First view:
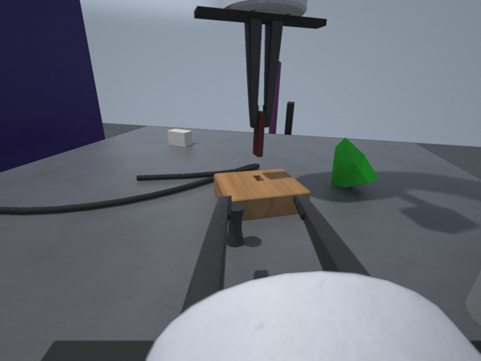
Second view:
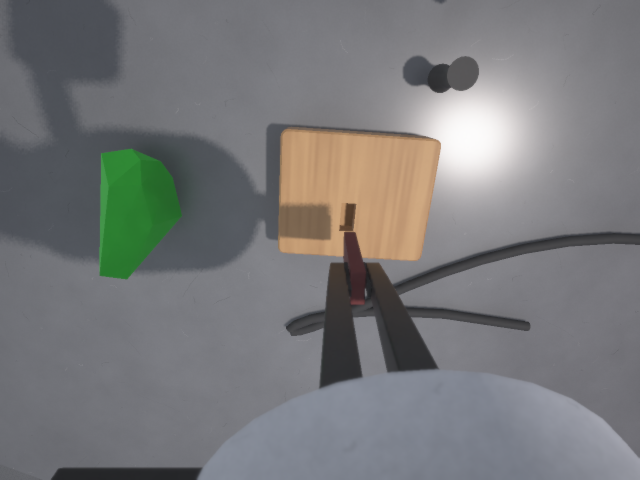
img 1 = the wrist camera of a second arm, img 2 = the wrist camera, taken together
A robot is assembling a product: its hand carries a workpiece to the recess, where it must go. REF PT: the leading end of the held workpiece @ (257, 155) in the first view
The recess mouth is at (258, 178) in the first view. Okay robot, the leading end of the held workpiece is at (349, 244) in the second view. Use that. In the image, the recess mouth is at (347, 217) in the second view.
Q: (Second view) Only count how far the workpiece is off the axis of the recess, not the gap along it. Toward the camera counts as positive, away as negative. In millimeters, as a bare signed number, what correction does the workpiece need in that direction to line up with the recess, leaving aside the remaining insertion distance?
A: 7.3
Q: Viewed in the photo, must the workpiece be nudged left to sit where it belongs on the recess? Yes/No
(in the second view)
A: No
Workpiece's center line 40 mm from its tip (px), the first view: (259, 119)
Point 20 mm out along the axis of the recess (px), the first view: (259, 161)
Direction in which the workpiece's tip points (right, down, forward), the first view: [-0.02, 0.93, 0.38]
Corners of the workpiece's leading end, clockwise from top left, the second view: (343, 231), (355, 231), (354, 257), (343, 257)
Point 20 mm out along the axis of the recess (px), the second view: (350, 228)
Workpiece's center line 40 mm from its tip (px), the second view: (355, 279)
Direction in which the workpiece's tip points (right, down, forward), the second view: [0.01, -0.36, 0.93]
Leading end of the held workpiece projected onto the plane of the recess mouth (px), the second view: (346, 229)
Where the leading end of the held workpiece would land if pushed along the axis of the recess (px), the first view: (256, 175)
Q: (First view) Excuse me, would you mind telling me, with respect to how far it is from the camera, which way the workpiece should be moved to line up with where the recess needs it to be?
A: Nearer the camera
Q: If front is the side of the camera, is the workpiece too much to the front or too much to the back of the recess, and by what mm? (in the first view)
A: Too much to the back, 7.2 mm.
